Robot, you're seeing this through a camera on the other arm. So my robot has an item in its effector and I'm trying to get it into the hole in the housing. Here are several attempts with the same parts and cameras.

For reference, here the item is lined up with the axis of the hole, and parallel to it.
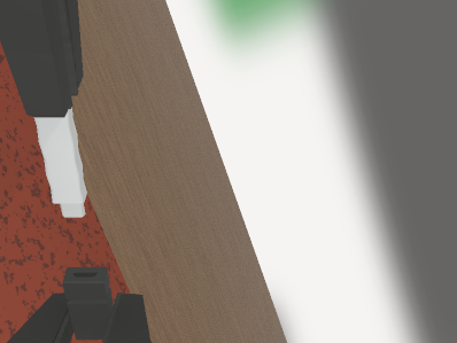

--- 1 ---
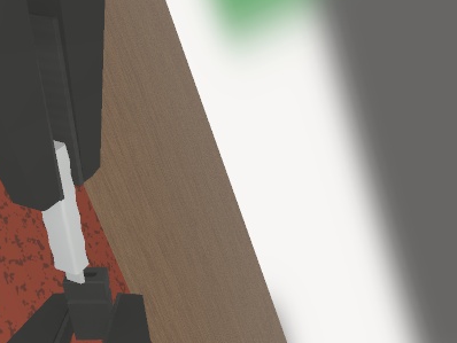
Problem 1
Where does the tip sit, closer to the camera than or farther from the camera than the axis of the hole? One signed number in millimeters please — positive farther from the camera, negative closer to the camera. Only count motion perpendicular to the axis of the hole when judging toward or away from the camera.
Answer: -1.9
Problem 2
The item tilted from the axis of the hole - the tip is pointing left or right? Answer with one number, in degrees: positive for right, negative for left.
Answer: 0
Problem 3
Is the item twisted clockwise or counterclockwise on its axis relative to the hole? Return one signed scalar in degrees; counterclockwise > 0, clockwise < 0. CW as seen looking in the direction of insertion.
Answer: -26
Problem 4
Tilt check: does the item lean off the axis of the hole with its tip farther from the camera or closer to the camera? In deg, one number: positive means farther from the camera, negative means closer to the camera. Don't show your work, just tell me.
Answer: 0

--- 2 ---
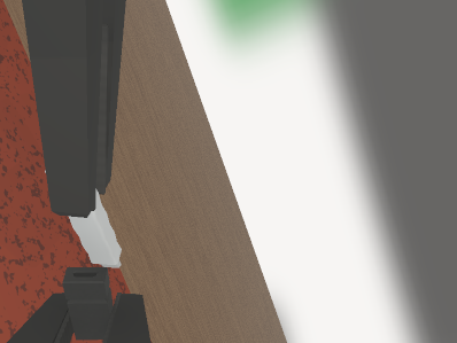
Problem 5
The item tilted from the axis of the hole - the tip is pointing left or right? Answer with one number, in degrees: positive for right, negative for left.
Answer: 10
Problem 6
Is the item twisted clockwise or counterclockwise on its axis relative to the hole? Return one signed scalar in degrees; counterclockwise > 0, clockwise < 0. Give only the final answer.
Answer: -10
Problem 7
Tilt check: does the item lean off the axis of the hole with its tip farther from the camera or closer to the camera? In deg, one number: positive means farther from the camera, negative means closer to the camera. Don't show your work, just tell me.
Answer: 16

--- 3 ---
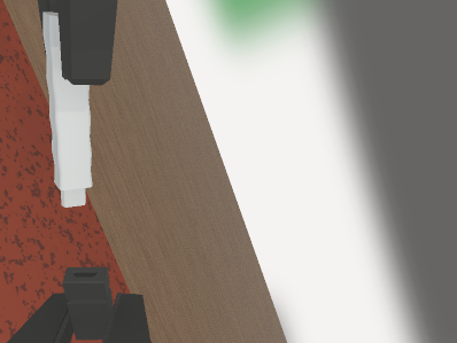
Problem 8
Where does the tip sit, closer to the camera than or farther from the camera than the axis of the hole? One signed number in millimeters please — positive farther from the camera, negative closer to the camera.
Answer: -4.5
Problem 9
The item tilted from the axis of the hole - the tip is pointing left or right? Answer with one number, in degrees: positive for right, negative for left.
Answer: -7
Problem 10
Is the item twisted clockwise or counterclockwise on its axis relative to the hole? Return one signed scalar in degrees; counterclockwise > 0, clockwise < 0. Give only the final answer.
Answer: 27
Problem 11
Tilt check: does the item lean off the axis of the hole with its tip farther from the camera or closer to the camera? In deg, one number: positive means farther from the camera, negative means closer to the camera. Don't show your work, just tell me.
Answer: -6

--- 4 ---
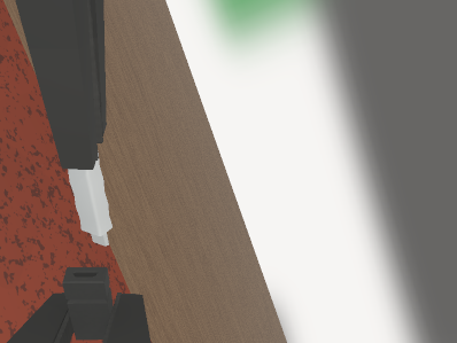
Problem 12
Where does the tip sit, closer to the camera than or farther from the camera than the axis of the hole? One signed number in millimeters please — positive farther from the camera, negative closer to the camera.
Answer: 8.1
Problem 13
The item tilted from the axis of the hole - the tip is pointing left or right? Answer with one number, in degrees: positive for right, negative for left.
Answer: 3
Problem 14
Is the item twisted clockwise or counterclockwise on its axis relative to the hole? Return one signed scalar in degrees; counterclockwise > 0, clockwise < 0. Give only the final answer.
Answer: -32
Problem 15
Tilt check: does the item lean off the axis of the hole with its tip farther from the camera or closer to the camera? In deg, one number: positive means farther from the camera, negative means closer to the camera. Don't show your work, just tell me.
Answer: -1

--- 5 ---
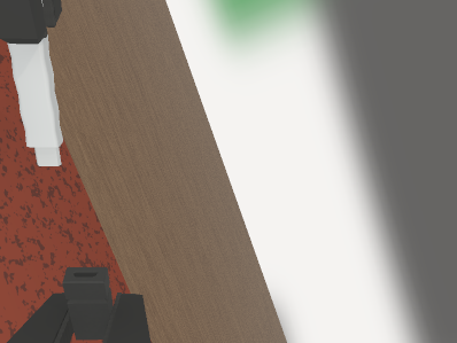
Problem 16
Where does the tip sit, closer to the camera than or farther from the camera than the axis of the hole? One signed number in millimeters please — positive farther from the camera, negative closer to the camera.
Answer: 6.0
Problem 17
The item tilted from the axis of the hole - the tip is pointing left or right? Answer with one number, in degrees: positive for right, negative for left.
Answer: -3
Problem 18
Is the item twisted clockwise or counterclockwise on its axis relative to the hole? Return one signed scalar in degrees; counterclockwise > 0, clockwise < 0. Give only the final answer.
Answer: 0
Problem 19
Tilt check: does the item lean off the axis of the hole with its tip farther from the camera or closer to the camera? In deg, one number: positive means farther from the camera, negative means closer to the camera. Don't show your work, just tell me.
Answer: -7

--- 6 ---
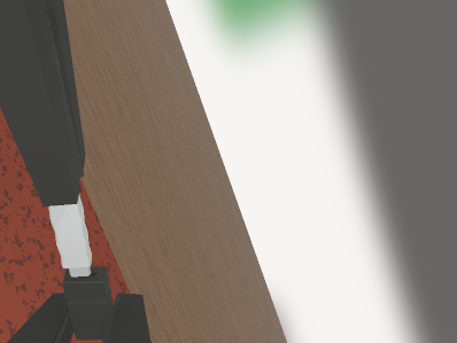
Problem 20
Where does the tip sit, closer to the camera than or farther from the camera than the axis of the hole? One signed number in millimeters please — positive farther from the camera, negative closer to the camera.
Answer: -0.3
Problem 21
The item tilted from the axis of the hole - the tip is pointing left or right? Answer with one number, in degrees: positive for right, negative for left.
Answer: 0
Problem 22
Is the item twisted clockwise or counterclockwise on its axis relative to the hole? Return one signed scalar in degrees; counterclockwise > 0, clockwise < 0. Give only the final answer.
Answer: 4
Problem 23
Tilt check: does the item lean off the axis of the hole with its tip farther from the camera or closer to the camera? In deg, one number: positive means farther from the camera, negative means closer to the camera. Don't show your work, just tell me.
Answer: 1

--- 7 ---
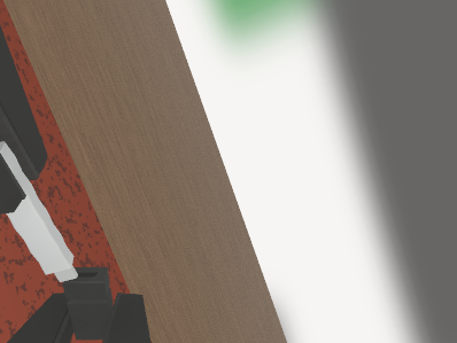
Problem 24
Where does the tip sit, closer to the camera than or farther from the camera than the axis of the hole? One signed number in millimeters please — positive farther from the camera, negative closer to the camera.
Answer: -1.6
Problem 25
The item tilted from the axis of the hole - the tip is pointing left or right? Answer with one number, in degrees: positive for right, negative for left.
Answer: 15
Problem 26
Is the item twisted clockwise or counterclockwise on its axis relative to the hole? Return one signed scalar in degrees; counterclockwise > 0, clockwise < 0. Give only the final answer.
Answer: 3
